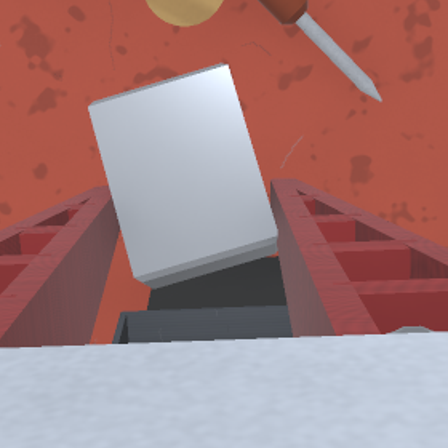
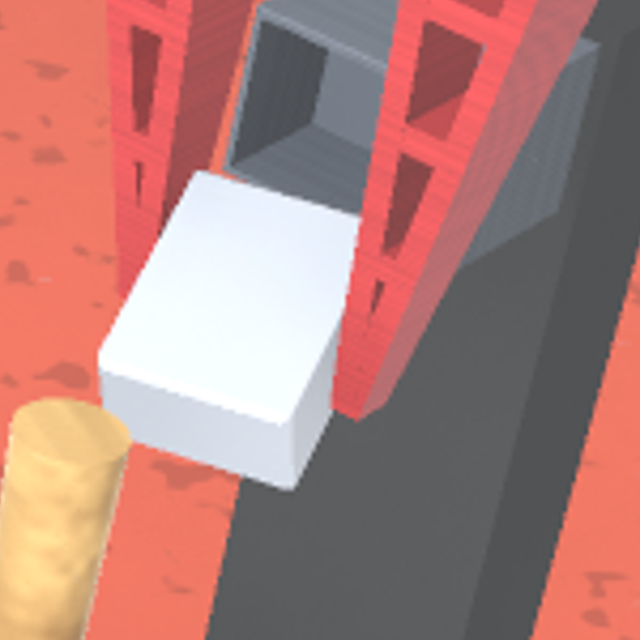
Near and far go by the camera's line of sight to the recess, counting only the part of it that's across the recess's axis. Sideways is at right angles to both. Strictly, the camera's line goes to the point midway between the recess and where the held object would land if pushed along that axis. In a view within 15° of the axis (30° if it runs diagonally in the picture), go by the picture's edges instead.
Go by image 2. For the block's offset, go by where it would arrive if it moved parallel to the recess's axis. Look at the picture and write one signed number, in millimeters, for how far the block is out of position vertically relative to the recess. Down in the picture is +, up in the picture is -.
+6.4 mm
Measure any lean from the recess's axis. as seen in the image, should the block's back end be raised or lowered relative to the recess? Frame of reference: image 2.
it should be raised.
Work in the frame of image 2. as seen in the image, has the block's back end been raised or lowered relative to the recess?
it's been lowered.
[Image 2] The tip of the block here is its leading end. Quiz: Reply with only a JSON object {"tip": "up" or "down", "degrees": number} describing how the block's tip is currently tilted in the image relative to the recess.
{"tip": "up", "degrees": 28}
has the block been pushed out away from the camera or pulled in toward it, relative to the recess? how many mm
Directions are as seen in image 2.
pushed out away from the camera, 7.1 mm
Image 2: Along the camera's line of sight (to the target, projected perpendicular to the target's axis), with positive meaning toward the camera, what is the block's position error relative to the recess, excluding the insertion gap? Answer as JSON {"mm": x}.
{"mm": -7.1}
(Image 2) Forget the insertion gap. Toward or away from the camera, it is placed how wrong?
Too far away from the camera
